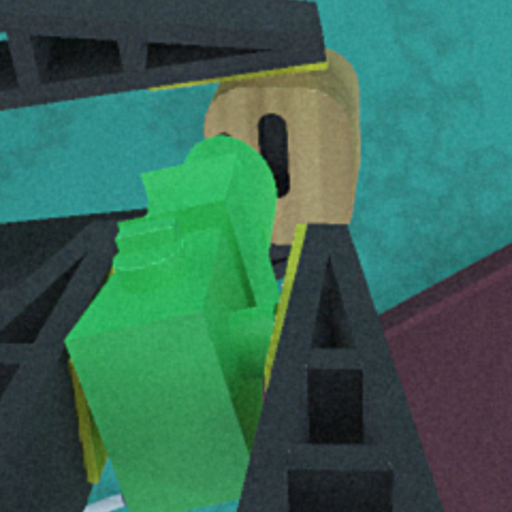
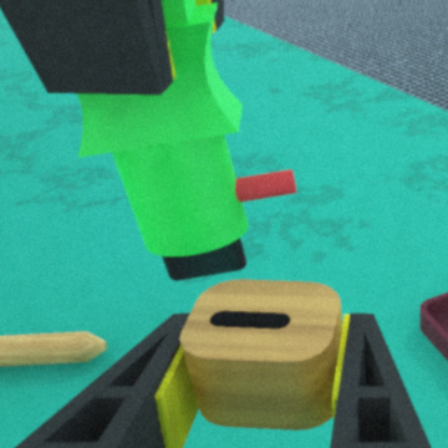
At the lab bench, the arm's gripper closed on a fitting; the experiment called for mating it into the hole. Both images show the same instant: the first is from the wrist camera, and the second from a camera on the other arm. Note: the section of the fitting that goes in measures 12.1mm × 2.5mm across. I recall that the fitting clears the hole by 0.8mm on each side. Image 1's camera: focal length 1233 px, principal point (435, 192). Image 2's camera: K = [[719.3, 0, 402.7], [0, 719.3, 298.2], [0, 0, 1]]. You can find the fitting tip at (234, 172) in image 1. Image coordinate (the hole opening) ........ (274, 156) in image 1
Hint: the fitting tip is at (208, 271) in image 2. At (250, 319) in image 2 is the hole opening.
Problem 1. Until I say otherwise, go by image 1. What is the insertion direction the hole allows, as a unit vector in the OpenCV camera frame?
[0.01, -0.47, 0.88]
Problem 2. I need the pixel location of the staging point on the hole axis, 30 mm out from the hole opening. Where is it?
(242, 266)
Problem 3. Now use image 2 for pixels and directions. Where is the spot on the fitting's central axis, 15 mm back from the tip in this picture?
(181, 182)
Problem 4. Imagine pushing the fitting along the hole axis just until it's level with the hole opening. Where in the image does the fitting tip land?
(222, 332)
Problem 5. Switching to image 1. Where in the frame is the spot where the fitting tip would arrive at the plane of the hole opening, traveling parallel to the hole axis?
(247, 132)
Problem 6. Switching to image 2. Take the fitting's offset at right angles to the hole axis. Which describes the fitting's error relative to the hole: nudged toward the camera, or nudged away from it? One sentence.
It's nudged toward the camera.
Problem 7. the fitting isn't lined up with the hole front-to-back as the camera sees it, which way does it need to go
back, away from the camera
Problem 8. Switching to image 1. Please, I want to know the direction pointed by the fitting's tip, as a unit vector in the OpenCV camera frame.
[-0.05, -0.38, 0.92]
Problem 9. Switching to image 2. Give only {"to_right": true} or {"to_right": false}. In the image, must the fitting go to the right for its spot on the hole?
{"to_right": true}
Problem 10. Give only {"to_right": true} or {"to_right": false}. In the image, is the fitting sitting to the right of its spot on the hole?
{"to_right": false}
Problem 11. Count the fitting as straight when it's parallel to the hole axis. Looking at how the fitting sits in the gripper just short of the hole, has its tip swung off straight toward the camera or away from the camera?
Its tip has swung 5.6° toward the camera.
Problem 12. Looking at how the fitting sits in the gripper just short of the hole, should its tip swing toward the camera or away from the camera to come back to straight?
Its tip should swing 5.6° away from the camera.
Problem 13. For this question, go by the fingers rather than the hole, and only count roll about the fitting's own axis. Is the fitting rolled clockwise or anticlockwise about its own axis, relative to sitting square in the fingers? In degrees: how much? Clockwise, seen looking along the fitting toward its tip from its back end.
12.9 degrees anticlockwise
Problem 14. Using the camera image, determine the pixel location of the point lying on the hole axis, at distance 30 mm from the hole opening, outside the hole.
(219, 158)
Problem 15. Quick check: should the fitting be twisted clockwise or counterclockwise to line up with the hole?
clockwise
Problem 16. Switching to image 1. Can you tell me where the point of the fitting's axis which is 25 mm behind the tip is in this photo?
(212, 251)
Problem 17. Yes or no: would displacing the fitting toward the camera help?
No
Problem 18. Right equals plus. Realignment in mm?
4.6 mm
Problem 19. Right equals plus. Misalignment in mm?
-4.6 mm
